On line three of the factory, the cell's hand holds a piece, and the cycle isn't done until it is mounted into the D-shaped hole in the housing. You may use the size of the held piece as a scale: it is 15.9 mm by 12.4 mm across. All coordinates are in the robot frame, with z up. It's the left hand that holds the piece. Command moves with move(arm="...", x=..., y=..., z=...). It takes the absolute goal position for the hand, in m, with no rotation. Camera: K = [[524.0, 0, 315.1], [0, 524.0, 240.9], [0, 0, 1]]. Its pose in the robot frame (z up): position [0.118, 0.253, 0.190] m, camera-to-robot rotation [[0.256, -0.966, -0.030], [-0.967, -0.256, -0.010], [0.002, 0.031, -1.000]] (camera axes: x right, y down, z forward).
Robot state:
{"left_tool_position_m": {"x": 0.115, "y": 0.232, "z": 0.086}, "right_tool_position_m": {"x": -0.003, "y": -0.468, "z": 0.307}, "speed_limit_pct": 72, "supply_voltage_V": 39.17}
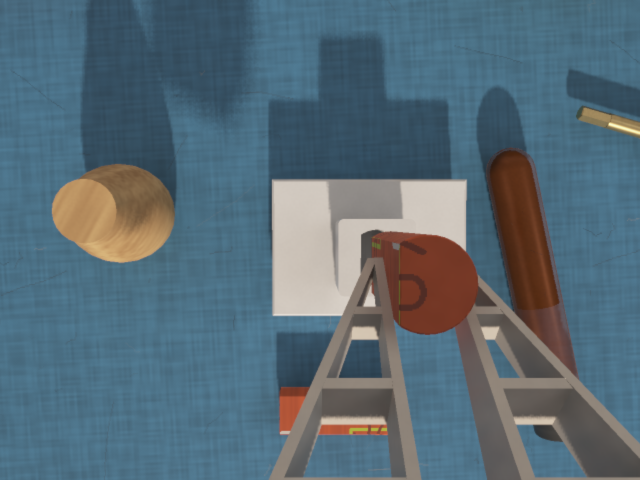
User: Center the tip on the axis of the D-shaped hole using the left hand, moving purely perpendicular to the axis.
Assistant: move(arm="left", x=0.115, y=0.232, z=0.086)
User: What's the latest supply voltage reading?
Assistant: 39.17 V
